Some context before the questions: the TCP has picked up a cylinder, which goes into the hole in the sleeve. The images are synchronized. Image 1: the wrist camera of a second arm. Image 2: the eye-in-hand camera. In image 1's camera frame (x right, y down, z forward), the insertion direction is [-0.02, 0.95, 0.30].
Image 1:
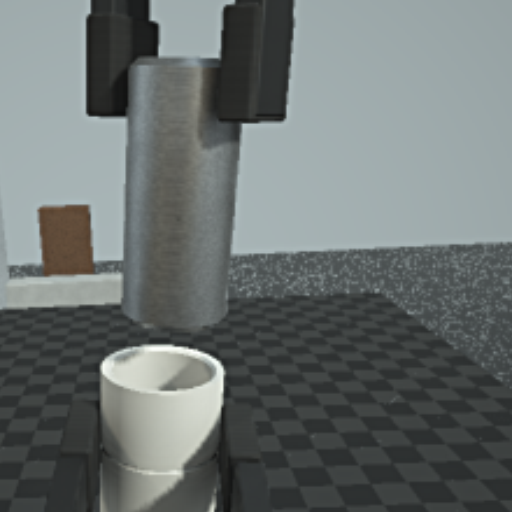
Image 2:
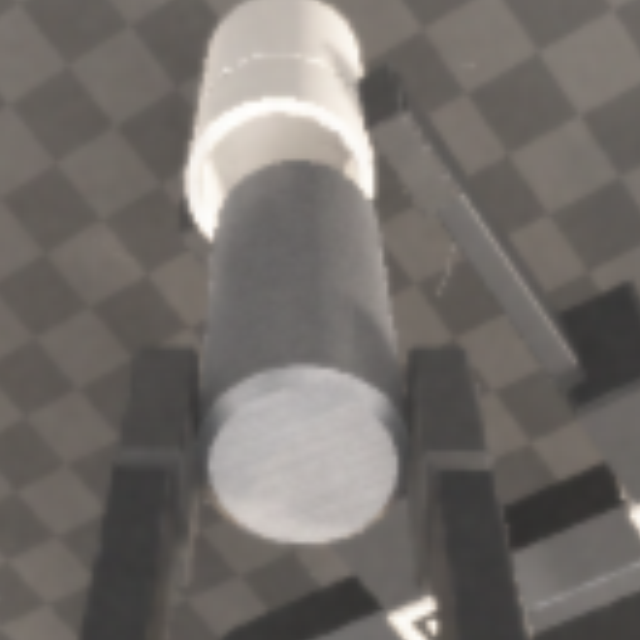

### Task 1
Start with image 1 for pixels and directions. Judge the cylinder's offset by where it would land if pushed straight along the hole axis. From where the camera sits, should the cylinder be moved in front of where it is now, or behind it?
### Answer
behind
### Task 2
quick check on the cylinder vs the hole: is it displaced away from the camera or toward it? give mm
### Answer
toward the camera, 1.4 mm
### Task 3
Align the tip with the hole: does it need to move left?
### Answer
yes
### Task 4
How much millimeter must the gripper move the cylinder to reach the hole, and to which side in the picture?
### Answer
1.6 mm to the left
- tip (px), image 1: [173, 316]
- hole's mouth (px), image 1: [162, 367]
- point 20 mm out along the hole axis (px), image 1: [166, 265]
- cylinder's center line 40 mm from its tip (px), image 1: [186, 86]
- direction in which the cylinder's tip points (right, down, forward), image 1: [-0.04, 0.95, 0.31]
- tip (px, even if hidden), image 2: [296, 228]
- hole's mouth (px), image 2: [279, 185]
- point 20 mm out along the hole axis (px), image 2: [277, 265]
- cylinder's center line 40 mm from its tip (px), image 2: [302, 439]
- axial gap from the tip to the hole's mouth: 10.7 mm
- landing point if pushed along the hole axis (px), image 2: [296, 187]
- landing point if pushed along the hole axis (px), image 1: [170, 370]
